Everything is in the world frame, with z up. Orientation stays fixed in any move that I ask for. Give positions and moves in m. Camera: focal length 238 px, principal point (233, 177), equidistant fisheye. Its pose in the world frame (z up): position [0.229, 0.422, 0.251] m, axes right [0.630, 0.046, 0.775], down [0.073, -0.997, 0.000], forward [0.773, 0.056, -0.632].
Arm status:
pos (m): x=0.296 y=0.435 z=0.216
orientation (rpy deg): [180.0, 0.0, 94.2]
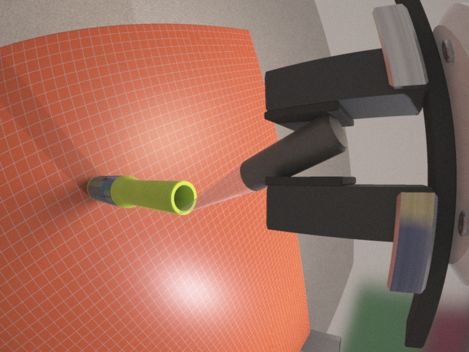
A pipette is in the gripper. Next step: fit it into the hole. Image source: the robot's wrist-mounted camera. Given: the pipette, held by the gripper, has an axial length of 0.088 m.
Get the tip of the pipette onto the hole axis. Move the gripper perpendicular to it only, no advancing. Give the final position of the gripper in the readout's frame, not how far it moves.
x=0.302 y=0.442 z=0.216
